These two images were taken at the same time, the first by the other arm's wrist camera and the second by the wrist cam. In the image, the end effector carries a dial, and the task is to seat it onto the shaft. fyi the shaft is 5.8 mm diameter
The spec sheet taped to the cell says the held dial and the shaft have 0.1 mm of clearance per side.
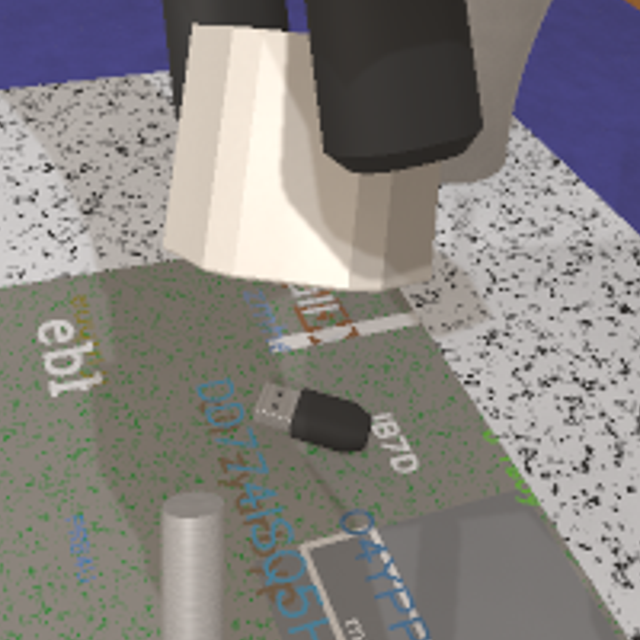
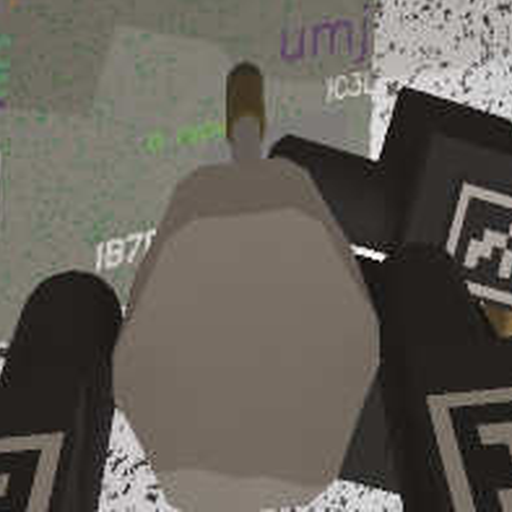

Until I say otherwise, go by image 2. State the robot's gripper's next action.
Swing the dial's rear end 9 deg away from the camera, pivoting on its leading end. Shift the dial 11.7 mm away from the camera. Then guide it straight on.
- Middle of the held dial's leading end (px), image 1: (296, 263)
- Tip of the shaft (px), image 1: (193, 504)
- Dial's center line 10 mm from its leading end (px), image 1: (307, 162)
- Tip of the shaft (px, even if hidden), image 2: (249, 289)
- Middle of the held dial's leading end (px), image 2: (245, 276)
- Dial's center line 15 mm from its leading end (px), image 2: (247, 325)
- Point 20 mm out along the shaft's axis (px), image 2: (252, 378)
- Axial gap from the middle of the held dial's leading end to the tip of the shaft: 20.5 mm
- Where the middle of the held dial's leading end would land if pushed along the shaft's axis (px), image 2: (244, 201)
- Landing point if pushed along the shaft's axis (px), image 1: (300, 476)
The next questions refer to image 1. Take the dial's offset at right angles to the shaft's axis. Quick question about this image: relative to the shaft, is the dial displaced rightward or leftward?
It's displaced rightward.
